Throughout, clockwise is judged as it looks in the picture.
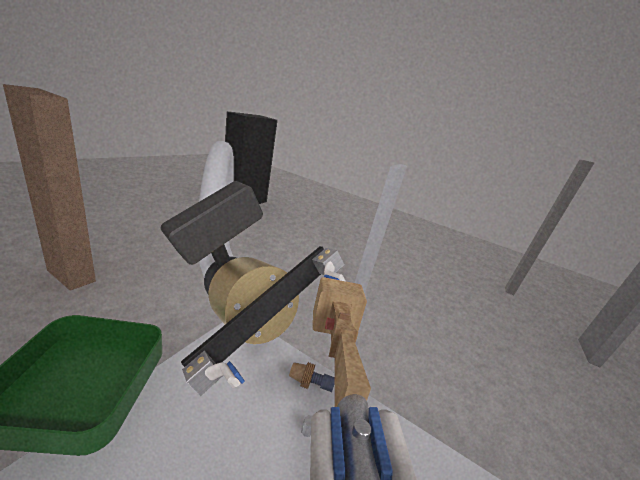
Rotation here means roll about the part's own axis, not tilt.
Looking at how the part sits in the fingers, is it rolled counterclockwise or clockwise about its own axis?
Clockwise
